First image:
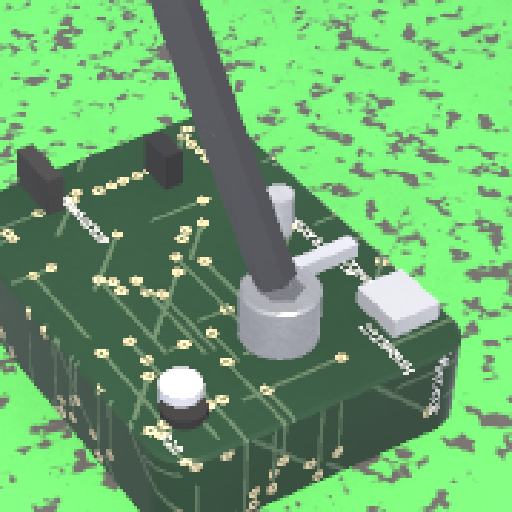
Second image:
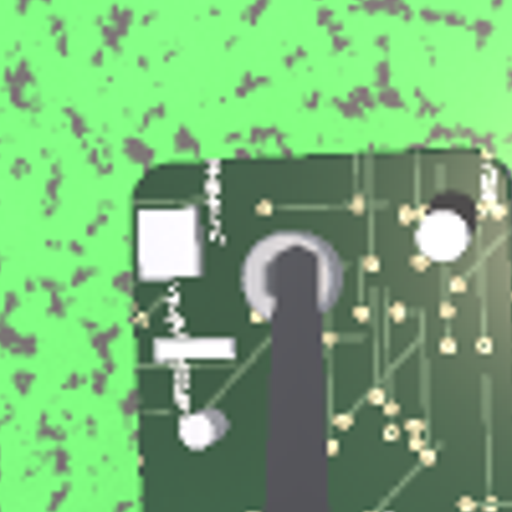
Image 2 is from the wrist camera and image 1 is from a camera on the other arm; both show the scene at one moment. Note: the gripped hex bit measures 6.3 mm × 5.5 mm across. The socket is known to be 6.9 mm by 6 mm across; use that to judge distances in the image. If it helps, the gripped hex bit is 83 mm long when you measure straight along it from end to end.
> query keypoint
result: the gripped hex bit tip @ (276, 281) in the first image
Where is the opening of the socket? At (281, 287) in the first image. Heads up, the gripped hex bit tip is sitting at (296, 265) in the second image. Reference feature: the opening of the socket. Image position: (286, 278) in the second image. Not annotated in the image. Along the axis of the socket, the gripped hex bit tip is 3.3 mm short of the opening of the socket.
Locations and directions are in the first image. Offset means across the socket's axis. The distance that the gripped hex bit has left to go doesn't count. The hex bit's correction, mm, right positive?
0.7 mm
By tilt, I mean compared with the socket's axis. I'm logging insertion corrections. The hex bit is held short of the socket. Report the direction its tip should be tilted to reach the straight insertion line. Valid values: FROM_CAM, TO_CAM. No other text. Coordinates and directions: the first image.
FROM_CAM
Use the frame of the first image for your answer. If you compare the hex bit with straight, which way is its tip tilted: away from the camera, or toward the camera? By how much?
Toward the camera, 10 degrees
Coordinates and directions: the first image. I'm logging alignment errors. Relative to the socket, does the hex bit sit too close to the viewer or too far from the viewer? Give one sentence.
It sits too close to the viewer.
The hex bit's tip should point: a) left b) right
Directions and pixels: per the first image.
a
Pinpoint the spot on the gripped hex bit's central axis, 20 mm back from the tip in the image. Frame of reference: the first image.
(232, 159)
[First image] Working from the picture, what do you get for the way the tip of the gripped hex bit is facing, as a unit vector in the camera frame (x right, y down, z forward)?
[0.38, 0.81, 0.44]
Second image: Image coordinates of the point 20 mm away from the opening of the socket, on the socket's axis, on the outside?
(250, 283)
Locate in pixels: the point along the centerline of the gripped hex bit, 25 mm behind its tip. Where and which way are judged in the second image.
(296, 344)
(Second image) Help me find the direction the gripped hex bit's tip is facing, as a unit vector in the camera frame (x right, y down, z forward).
[0.00, -0.32, 0.95]
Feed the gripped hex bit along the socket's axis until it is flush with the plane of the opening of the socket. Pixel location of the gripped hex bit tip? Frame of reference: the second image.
(302, 264)
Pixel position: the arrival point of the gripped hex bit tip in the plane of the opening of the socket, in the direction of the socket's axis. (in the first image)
(275, 299)
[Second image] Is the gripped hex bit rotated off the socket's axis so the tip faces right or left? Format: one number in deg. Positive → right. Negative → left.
-11
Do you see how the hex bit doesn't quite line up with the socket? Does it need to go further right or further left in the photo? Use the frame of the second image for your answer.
It needs to go further left.
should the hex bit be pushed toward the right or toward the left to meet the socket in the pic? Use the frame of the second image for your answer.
toward the left
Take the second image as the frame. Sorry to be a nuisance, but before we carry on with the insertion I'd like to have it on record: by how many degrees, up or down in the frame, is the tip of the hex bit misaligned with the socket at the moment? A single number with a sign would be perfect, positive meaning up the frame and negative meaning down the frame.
+19°
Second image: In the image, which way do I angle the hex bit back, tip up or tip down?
Tip down
